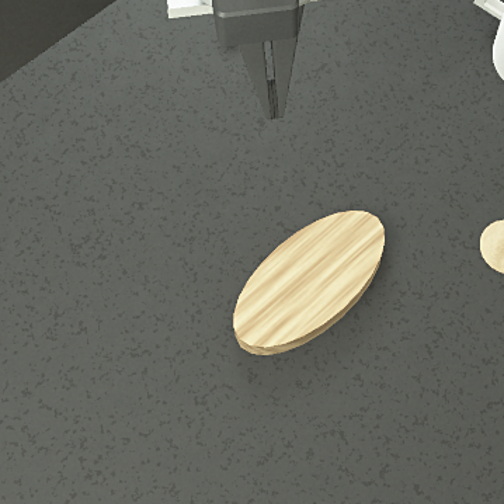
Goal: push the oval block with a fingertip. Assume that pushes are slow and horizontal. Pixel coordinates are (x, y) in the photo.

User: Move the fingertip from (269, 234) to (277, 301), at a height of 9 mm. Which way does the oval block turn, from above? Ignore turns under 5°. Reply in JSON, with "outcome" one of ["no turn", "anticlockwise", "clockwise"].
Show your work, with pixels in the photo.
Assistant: In the photo, it goes mostly down.
The center of mass is at (310, 281).
The push's line passes left of the center of mass.
Pushing down, left of the center of mass, turns it counterclockwise.
Answer: {"outcome": "anticlockwise"}
